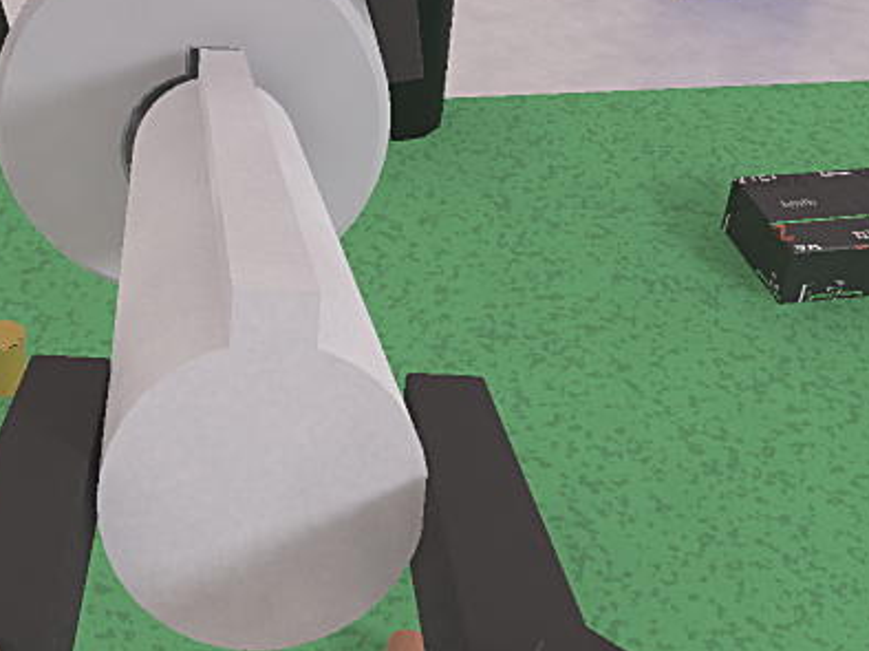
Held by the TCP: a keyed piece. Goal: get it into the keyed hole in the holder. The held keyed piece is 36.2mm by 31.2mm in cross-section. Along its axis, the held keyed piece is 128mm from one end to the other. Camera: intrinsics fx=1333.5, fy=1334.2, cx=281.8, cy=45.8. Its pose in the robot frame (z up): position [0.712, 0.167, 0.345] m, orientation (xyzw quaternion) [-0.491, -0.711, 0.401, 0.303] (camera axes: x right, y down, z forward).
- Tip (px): (216, 157)
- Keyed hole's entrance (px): (205, 152)
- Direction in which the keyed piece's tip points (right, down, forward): [-0.08, -0.17, 0.98]
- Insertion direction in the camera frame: [-0.02, -0.30, 0.95]
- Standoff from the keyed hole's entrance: 0.61 cm
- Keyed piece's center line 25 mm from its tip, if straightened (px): (211, 213)
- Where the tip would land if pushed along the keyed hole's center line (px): (217, 145)
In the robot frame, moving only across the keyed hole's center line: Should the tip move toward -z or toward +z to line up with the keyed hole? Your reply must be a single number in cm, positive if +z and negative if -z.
-0.16
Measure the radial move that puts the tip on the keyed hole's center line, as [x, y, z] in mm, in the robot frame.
[1.0, -1.9, -1.6]
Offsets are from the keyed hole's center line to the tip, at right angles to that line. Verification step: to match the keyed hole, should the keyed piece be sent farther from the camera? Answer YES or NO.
YES
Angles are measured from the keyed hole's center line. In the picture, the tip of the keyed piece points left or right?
left
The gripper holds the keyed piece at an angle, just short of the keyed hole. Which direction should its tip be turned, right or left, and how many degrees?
Right, 3 degrees
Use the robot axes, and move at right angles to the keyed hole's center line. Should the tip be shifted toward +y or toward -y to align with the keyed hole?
-y
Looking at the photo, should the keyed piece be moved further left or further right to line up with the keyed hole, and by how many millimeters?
Further left, 2.0 mm
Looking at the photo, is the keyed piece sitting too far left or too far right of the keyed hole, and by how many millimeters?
Too far right, 2.0 mm
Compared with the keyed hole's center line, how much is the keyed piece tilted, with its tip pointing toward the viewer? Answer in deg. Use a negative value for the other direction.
-8
